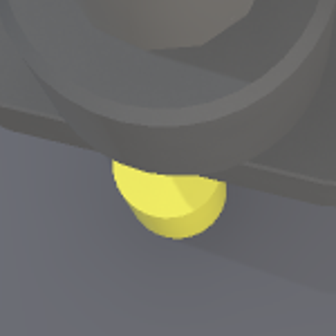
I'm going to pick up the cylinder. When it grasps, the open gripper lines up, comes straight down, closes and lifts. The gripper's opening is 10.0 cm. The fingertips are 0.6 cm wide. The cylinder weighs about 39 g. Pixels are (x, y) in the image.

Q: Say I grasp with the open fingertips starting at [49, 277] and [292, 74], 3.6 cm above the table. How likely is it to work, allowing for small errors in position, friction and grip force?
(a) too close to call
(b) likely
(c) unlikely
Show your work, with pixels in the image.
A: Way in: clear.
The fingers overlap it by 1.3 cm from their tips.
Width at the pads: 3.2 cm
Once gripped, the pads press on it head-on.
Weight: about 39 g
Center of mass: [172, 177], 0.1 cm horizontally from the middle of where it's gripped
The pads can hold that.
Answer: b
